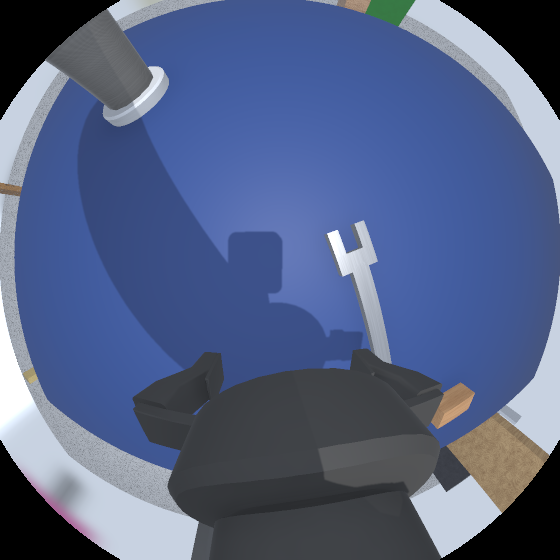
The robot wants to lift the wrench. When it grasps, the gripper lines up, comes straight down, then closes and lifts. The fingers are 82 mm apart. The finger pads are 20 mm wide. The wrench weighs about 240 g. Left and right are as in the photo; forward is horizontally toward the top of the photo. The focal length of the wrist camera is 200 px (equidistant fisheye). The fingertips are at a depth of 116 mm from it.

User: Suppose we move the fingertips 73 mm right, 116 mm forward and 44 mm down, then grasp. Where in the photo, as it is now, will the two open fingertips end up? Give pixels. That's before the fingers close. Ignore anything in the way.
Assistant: [324, 194] and [408, 206]

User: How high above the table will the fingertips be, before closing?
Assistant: 9 mm

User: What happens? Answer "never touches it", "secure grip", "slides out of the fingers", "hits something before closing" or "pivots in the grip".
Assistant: never touches it

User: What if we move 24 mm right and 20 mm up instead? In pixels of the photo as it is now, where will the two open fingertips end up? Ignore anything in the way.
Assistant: [258, 386] and [395, 372]

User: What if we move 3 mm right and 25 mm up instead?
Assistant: [217, 390] and [370, 383]

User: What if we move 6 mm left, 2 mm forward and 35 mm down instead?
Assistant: [224, 340] and [328, 339]

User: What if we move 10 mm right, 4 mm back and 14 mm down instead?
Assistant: [241, 361] and [356, 356]

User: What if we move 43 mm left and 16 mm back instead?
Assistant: [168, 378] and [284, 387]
